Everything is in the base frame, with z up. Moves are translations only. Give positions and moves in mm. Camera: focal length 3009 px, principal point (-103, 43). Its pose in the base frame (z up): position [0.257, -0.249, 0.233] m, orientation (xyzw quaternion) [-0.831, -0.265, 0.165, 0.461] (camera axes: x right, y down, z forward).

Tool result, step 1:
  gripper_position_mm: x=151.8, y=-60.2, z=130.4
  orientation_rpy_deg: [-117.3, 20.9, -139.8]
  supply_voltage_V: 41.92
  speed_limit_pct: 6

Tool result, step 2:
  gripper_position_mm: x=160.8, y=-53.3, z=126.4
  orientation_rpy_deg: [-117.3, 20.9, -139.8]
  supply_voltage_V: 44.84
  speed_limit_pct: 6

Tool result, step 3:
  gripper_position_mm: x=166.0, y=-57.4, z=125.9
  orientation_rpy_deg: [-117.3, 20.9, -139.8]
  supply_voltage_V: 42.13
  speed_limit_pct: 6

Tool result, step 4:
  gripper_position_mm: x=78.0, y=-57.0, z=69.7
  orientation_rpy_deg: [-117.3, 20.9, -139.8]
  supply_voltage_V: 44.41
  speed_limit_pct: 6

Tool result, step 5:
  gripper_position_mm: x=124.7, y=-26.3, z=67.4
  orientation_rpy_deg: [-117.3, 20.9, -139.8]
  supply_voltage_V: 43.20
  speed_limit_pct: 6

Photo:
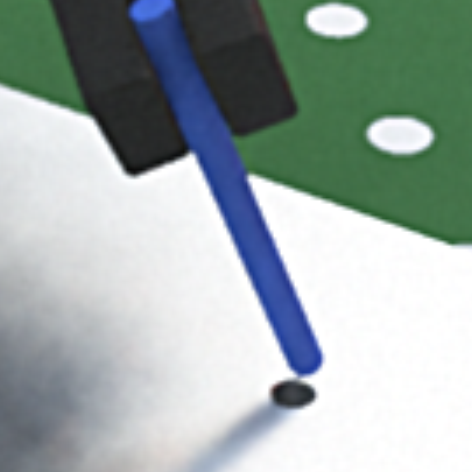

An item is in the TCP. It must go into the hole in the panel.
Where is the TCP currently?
x=124.7, y=-26.3, z=67.4
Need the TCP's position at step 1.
x=151.8, y=-60.2, z=130.4
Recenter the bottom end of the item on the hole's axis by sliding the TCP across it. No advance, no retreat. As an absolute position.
x=124.3, y=-29.4, z=67.4
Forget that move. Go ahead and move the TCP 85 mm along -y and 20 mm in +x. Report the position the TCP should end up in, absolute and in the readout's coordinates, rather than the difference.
x=144.7, y=-111.3, z=67.4
